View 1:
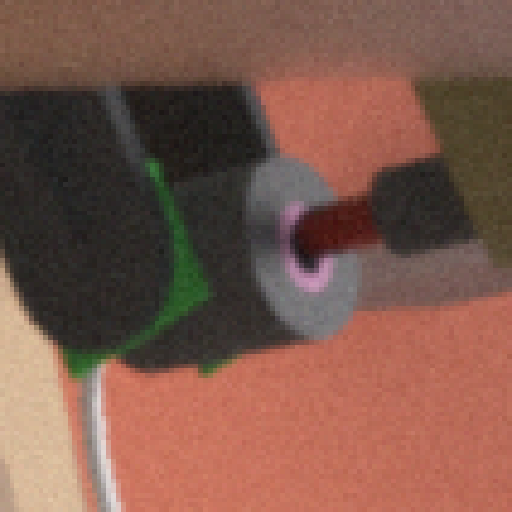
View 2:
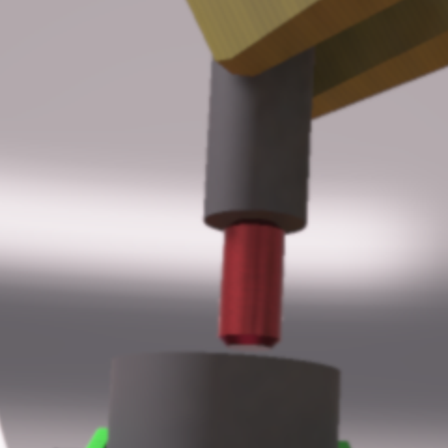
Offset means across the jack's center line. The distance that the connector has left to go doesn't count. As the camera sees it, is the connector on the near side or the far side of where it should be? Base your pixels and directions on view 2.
the near side
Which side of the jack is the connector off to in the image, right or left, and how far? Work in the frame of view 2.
Right, 1.9 mm
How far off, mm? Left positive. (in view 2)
-1.9 mm
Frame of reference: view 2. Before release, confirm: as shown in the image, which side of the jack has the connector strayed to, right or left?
Right
